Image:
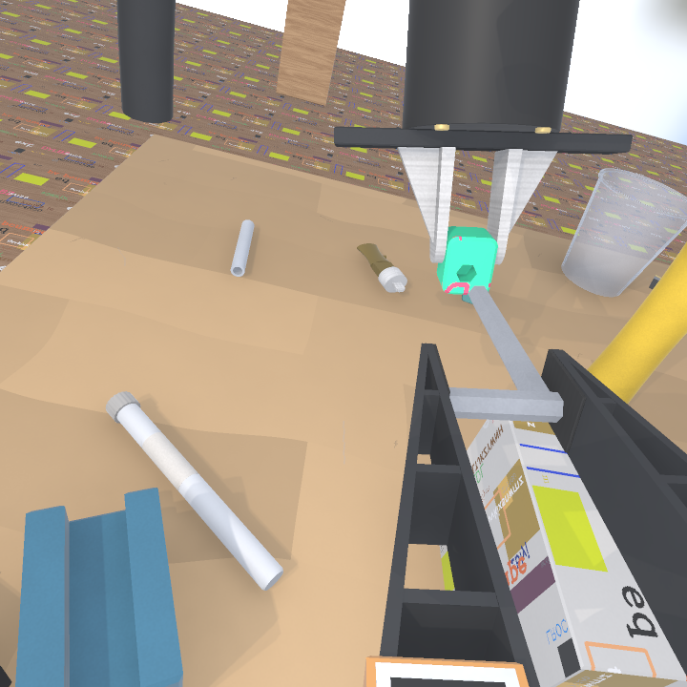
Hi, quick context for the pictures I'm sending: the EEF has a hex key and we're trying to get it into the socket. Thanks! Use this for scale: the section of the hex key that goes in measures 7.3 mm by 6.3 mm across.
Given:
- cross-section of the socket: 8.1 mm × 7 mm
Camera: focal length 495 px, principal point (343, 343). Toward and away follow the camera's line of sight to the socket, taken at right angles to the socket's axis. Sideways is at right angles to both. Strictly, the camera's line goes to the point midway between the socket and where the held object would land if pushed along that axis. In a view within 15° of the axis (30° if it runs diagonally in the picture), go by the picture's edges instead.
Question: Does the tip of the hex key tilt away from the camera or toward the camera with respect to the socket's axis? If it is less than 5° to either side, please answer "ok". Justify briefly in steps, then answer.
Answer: If it were straight, the hex key would be seen about 26° from end-on
It's seen about 26° from end-on
Its tail end leans 26 - 26 = 0°
Final answer: ok

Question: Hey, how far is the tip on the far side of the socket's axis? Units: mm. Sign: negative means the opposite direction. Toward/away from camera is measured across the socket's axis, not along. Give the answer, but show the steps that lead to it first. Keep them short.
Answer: Tip at (477, 293), socket at (466, 273)
Gap along the axis ≈ 14.6 mm
Pushed straight in, it lands at (469, 279)
Its miss has a component of 6.4 px away from the camera
Scale that way ≈ 2.34 px/mm
Offset = 6.4 / 2.34 = 2.7 mm
Final answer: 2.7

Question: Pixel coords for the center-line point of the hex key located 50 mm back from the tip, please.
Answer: (516, 362)

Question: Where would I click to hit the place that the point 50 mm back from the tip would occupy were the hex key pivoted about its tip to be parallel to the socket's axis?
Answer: (516, 362)

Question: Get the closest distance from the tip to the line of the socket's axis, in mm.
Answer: 2.7 mm
